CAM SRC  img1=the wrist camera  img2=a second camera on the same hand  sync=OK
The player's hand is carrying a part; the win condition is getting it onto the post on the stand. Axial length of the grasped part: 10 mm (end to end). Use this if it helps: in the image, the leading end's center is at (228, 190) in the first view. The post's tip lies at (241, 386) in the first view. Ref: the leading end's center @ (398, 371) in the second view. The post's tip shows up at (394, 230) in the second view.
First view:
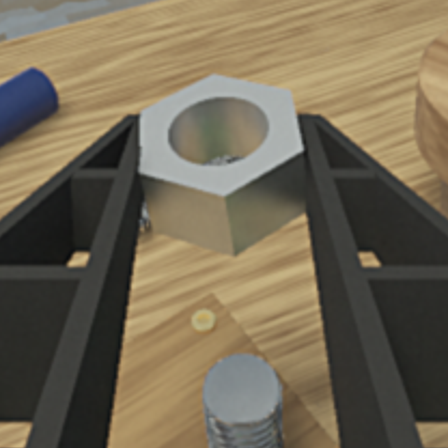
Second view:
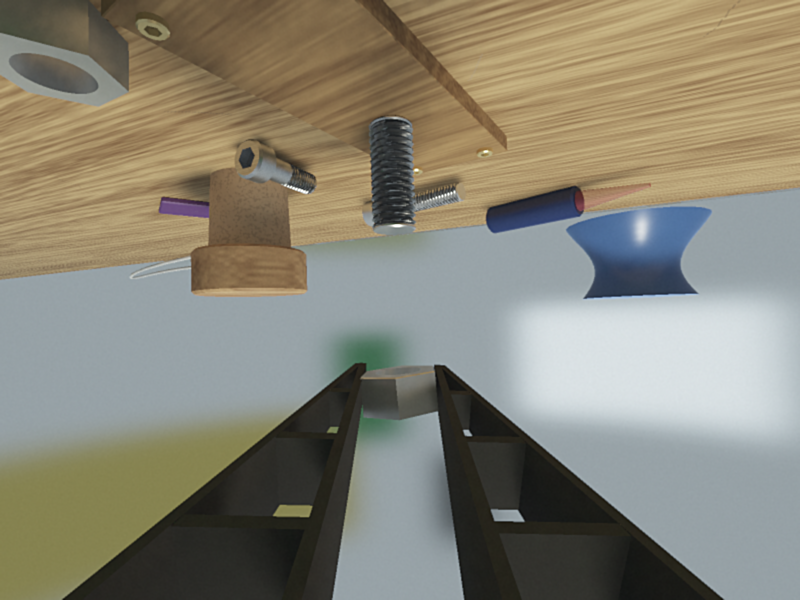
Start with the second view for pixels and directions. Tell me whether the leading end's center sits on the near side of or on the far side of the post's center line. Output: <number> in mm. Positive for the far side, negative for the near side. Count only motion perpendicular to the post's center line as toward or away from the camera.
+2.3
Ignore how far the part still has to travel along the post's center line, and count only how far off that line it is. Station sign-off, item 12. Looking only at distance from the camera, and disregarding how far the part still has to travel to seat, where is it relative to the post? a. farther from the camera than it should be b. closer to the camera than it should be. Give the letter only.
a
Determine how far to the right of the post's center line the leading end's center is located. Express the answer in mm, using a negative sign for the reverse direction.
-0.1
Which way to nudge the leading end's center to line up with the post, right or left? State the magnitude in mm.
right, 0.1 mm
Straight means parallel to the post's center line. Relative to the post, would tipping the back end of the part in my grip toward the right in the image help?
No
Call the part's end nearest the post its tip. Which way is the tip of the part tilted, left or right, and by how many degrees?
Left, 3.6 degrees
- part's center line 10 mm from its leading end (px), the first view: (218, 130)
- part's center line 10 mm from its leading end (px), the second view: (402, 408)
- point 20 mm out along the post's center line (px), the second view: (396, 305)
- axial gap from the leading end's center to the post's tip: 37.6 mm
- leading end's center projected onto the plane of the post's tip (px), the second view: (393, 232)
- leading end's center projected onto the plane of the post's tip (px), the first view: (241, 372)
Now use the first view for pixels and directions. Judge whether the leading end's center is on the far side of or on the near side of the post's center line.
far side
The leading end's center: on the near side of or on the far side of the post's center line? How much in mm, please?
far side, 2.2 mm
